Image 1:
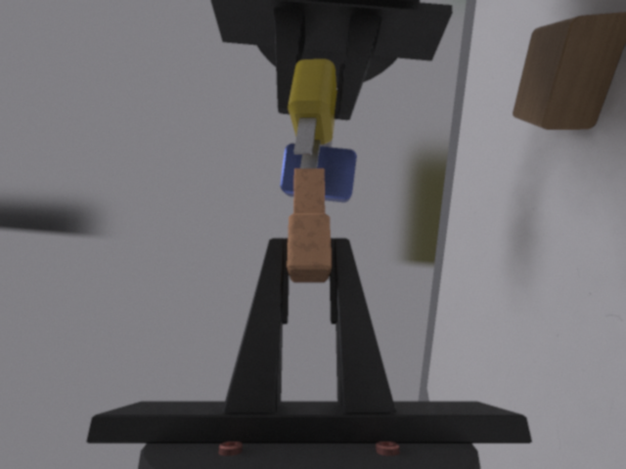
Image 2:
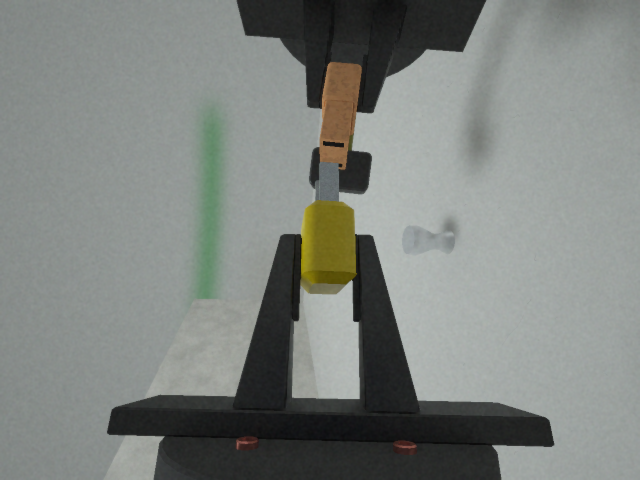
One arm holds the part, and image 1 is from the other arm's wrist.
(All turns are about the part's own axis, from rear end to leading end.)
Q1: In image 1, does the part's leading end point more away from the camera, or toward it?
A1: Toward
